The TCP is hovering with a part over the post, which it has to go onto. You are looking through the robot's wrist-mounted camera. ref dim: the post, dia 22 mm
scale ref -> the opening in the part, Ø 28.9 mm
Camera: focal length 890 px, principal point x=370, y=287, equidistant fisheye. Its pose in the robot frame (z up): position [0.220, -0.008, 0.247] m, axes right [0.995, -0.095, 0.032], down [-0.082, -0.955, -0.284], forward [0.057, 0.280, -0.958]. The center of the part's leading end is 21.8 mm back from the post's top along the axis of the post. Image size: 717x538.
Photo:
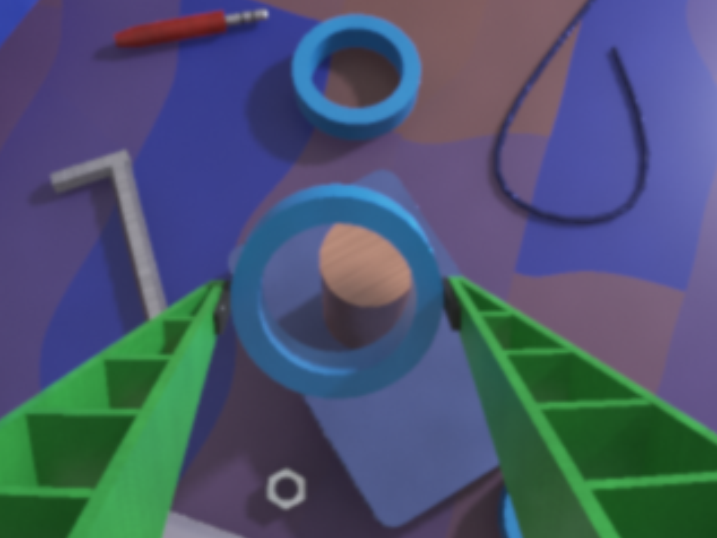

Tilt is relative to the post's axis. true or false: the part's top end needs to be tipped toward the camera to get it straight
false

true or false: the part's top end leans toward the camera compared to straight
true

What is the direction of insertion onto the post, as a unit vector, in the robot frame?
[0.00, 0.00, -1.00]

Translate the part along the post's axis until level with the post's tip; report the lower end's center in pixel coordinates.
x=337, y=311

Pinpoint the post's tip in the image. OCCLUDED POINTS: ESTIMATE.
x=369, y=259

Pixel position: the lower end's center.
x=336, y=282

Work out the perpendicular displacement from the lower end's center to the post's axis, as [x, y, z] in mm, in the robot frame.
[8.0, 11.5, 0.0]

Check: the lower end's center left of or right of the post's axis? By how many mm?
left, 6 mm

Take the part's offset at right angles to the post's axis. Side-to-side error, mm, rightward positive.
-6 mm

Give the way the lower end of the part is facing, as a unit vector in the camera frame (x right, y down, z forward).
[-0.04, -0.29, 0.95]

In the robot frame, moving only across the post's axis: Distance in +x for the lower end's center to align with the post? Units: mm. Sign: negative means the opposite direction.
8

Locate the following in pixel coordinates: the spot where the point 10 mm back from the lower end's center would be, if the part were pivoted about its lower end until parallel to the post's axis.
x=336, y=267

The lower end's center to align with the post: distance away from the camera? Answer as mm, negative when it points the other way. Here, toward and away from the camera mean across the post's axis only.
12

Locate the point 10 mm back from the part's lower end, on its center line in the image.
x=336, y=298

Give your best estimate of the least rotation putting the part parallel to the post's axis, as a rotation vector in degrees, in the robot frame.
[-34, 2, 0]

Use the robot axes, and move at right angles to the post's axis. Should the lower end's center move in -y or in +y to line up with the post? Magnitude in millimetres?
+y, 11 mm
